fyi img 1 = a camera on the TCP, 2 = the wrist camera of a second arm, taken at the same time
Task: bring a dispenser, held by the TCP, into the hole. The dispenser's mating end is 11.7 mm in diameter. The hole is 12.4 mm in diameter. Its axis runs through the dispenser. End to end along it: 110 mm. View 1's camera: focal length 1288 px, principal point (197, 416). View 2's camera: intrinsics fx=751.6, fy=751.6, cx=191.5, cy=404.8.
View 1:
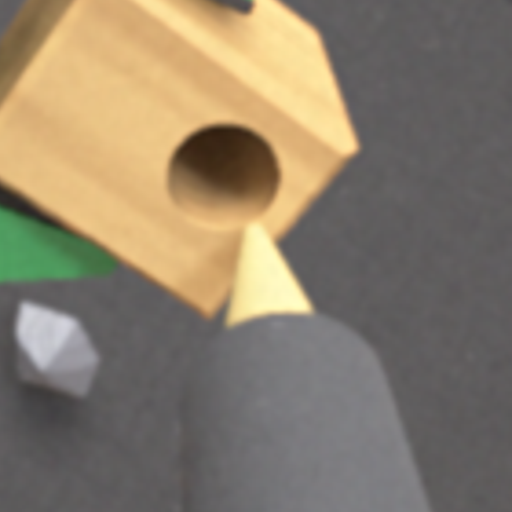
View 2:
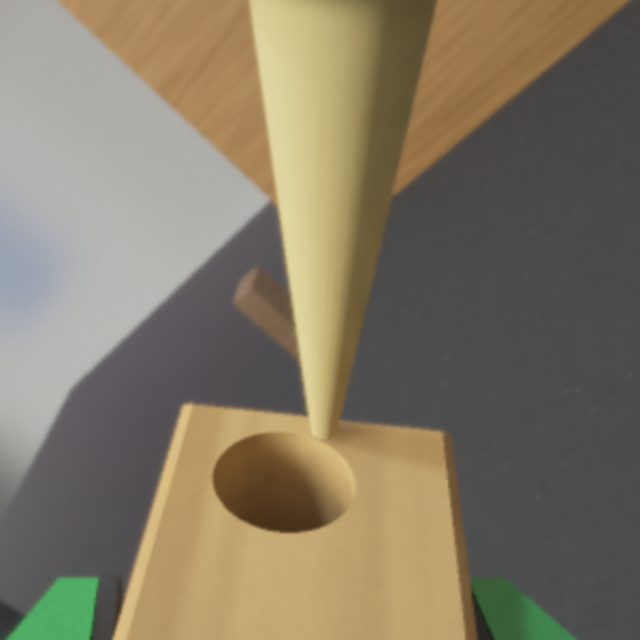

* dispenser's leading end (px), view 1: (253, 234)
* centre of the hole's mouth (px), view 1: (223, 177)
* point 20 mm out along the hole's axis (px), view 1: (234, 263)
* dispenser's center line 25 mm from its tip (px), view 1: (270, 329)
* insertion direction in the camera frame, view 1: [-0.03, -0.56, 0.83]
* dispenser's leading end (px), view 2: (324, 430)
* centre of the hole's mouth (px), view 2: (283, 478)
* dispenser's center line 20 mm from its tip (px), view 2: (332, 241)
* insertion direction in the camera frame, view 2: [0.01, 0.77, 0.64]
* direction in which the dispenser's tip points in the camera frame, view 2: [0.09, 0.73, 0.67]
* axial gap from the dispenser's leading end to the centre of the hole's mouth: 0.3 mm
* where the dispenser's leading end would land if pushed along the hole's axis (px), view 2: (323, 432)
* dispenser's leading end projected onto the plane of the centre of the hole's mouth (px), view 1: (253, 233)

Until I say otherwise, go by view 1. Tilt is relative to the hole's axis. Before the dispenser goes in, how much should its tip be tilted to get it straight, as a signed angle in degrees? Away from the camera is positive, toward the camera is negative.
-5°

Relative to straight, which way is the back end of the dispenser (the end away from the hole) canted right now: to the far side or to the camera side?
Camera side

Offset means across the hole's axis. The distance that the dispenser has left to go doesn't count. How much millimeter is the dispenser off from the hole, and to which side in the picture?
2.4 mm to the right

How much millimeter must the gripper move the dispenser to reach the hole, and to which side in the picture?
2.4 mm to the left

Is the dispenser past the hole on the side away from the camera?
Yes

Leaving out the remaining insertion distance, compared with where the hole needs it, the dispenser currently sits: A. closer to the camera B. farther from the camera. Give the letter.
B

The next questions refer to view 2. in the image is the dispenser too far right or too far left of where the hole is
too far right

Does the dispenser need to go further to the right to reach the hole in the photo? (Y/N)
N

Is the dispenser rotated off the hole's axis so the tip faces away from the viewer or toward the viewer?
away
